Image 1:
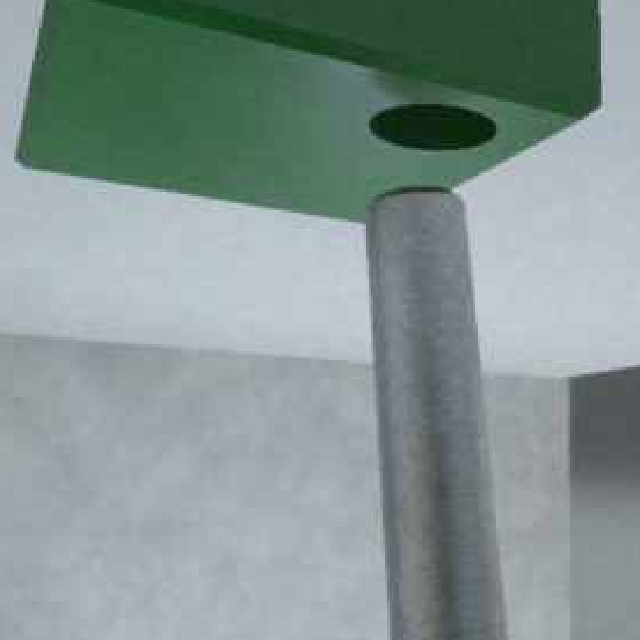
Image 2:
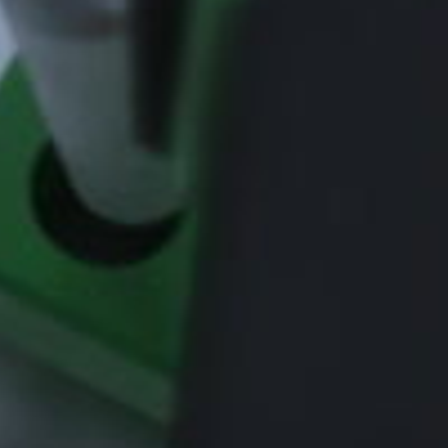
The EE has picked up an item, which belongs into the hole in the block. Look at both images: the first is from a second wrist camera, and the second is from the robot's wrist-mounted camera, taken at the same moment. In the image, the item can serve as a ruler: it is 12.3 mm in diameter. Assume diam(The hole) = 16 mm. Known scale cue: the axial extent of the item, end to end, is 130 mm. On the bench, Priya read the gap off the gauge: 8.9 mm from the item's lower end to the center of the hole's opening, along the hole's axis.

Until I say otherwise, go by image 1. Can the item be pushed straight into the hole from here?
Not yet. Swing the item's tail end 7 degrees left, pivoting on its leading end. Shift the item 1.9 mm right. Then slide it straight in.

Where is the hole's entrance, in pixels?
[432, 128]

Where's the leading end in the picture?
[414, 198]

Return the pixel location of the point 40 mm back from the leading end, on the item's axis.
[441, 552]

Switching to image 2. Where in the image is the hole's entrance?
[109, 188]

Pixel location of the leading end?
[135, 162]

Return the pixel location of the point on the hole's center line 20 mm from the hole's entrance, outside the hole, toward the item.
[122, 139]

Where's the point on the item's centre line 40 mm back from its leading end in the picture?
[105, 31]

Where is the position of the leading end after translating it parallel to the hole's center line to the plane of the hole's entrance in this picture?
[129, 183]

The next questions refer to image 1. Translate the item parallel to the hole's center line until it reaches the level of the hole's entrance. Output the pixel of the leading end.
[417, 130]
